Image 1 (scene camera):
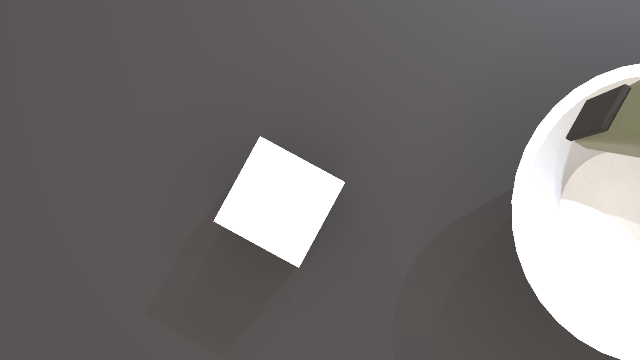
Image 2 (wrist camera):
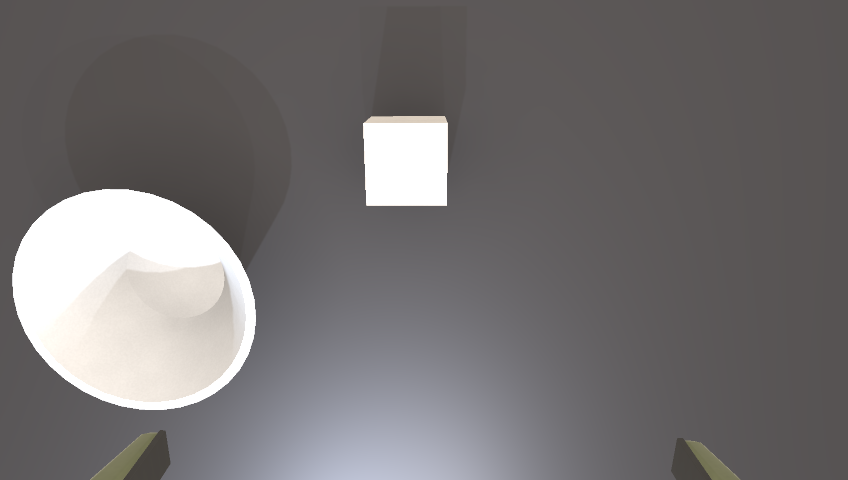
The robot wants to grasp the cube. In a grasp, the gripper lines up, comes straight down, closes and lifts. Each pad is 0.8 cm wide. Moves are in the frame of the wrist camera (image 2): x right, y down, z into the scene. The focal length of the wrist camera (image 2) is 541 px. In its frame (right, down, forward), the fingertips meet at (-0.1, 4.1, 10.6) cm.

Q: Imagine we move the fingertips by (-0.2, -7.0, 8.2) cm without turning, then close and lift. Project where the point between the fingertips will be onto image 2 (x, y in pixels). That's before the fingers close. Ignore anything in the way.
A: (417, 157)

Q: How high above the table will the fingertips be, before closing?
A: 2.2 cm

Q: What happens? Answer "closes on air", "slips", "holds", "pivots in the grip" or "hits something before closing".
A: holds
